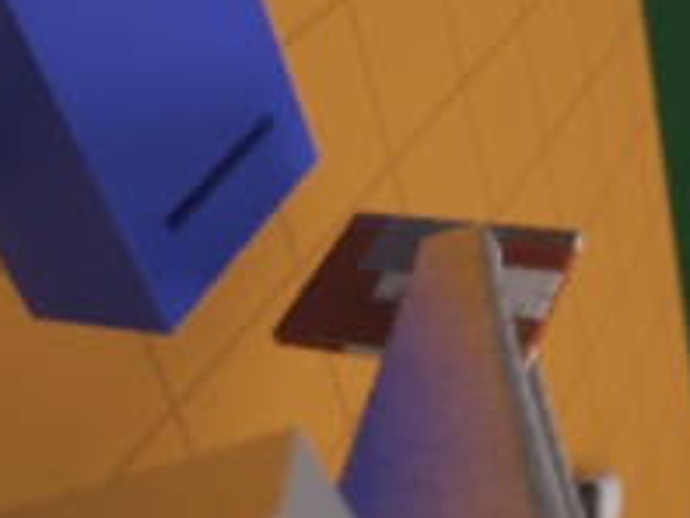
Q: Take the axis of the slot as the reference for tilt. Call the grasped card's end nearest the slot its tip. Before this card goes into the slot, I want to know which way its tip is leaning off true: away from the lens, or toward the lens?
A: Toward the lens
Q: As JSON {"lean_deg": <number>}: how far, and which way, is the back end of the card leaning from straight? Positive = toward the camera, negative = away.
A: {"lean_deg": -3.3}
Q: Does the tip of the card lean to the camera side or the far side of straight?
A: It leans to the camera side, by 3.3°.
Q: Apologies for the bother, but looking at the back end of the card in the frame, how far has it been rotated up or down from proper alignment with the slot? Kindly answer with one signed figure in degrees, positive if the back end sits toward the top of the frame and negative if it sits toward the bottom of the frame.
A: -1.6°
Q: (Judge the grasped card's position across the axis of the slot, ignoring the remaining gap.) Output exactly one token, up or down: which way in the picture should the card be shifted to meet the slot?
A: up
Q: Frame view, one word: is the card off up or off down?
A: down
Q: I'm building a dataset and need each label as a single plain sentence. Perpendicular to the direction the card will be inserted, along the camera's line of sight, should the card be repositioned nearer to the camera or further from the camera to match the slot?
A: It should be repositioned nearer to the camera.
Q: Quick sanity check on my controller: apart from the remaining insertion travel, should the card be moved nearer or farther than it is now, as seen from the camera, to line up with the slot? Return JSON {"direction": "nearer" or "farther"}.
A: {"direction": "nearer"}
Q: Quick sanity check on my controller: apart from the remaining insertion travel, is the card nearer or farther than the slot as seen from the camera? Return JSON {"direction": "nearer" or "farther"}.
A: {"direction": "farther"}
